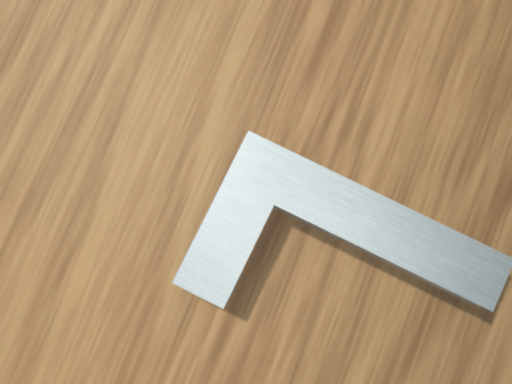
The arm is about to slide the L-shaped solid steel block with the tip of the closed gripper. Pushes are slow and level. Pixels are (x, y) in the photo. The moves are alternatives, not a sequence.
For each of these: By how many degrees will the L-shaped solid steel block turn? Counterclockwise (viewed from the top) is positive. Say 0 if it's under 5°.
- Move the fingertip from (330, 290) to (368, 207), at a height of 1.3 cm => 18
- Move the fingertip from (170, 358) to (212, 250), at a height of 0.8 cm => -12
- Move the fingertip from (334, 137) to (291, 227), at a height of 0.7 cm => 25
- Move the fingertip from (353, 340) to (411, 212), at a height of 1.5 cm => 23
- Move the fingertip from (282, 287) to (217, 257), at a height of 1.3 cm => -9
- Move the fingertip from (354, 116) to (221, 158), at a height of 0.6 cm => 14
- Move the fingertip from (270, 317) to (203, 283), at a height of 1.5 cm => -12
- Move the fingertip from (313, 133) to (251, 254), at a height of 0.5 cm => 38
